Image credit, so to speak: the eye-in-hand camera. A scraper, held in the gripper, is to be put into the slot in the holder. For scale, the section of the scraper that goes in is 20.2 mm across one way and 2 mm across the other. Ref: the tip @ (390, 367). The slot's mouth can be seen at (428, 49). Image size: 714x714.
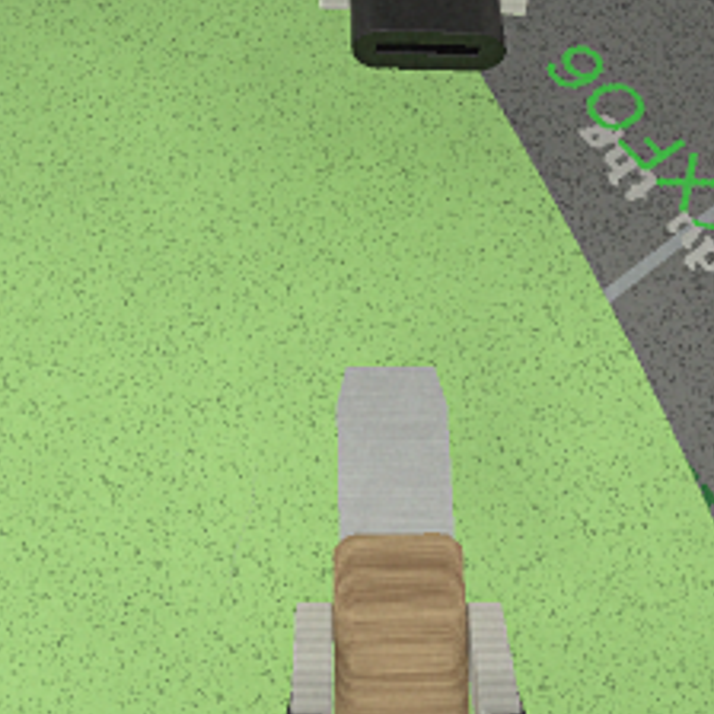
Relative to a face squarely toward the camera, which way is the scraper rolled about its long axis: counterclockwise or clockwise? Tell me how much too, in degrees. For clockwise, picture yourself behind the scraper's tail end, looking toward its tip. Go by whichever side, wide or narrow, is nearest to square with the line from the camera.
Clockwise, 4°

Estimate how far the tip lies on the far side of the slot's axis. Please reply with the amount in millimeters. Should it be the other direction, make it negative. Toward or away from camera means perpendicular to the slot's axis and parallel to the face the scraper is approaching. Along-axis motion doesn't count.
13.3

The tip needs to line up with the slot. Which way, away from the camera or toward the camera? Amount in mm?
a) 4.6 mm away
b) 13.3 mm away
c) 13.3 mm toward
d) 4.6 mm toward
c

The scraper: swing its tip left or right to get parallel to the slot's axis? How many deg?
Right, 1°

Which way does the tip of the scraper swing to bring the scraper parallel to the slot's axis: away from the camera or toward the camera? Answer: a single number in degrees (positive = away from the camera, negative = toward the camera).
0

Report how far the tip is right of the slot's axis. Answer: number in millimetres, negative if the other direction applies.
-10.0

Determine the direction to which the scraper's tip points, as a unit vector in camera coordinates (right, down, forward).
[-0.02, -0.97, 0.23]

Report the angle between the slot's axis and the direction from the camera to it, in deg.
47°

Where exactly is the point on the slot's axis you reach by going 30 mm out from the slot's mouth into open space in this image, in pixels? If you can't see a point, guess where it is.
(435, 161)

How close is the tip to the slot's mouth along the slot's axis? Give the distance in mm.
67.5 mm

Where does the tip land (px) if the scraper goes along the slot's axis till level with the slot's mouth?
(382, 91)
